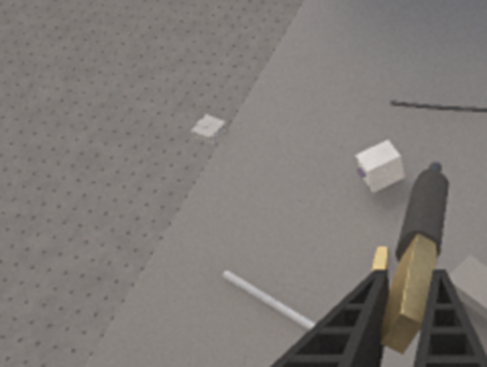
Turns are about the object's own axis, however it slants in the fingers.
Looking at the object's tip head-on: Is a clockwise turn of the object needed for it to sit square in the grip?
Yes
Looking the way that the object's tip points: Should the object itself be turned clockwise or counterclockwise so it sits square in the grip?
Counterclockwise
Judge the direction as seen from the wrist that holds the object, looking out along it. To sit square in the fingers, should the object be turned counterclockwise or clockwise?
Counterclockwise
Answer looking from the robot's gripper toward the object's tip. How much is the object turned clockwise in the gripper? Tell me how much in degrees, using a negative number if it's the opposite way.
32
